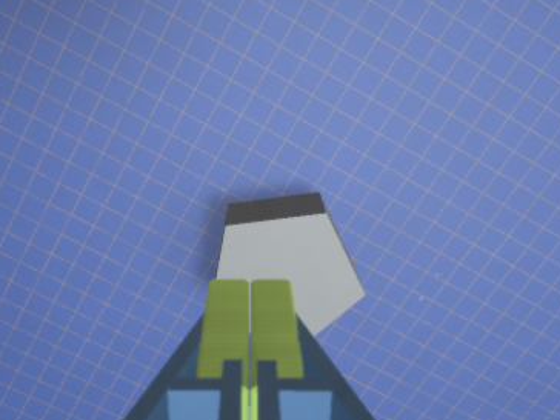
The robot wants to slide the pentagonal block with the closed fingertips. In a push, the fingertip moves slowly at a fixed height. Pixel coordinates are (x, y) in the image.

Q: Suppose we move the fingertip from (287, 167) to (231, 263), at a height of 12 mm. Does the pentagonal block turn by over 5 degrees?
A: Yes.
